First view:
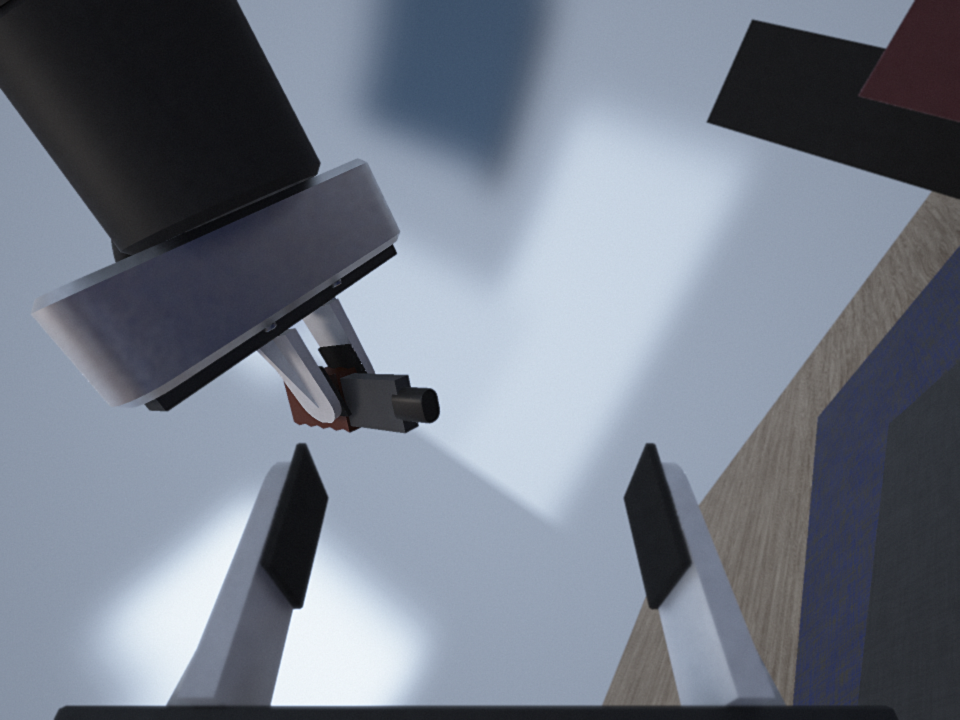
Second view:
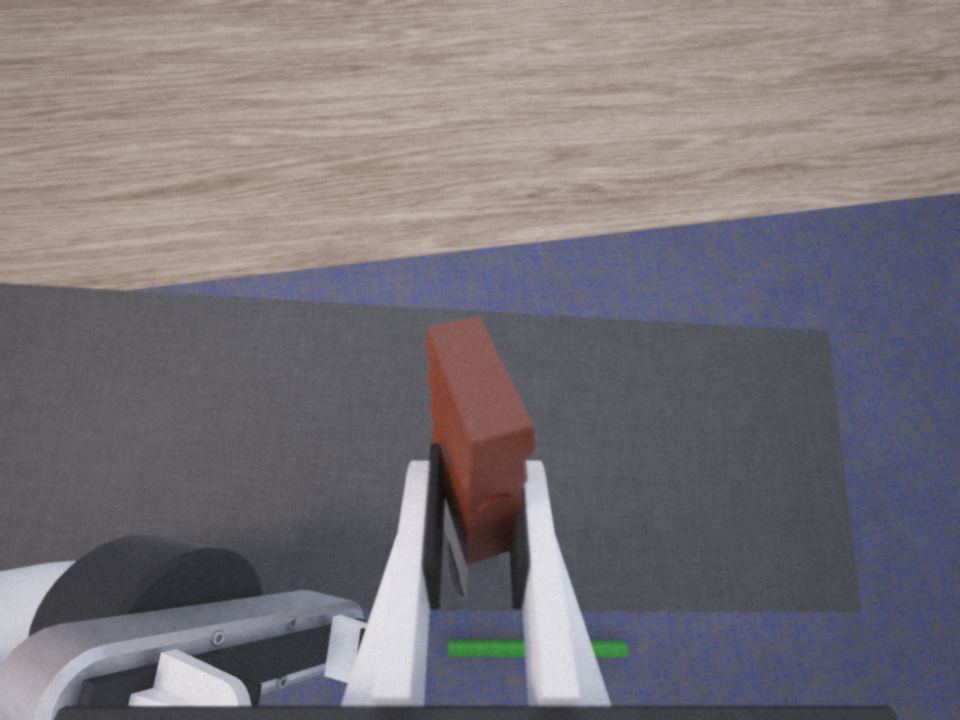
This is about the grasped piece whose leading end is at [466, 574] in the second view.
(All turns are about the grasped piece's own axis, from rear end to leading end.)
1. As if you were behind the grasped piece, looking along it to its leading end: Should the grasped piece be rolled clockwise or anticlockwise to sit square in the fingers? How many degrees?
clockwise, 18 deg
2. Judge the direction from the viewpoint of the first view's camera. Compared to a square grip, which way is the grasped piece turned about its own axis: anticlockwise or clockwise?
clockwise
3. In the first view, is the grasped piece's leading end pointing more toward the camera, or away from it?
toward
